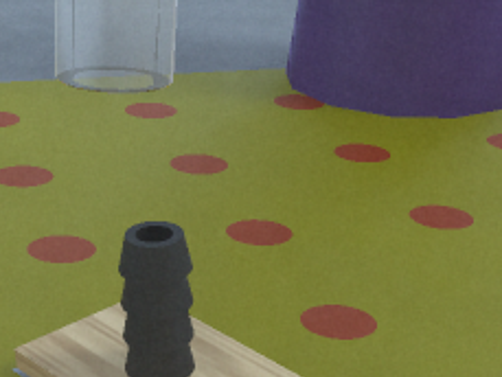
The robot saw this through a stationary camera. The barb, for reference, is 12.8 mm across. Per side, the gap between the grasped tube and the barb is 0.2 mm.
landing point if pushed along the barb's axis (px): (123,225)
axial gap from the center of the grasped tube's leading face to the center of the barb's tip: 24.6 mm
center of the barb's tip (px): (154,233)
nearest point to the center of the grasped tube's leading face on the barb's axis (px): (147,86)
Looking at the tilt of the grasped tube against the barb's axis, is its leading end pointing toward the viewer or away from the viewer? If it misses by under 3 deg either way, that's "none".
toward
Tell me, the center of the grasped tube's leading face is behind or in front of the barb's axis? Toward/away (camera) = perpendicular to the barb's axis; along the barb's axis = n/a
behind
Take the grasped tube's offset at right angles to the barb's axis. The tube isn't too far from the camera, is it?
Yes, it is.
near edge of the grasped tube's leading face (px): (114,93)
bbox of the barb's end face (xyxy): [124, 221, 183, 247]
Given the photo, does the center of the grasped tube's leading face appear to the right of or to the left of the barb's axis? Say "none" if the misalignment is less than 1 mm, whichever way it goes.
left
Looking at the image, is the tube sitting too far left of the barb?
Yes
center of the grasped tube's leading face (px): (114,79)
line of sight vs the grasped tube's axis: 78 deg
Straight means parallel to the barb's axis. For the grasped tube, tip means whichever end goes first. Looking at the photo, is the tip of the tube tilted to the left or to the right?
To the left.
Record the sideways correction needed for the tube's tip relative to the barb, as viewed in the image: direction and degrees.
Right, 5°
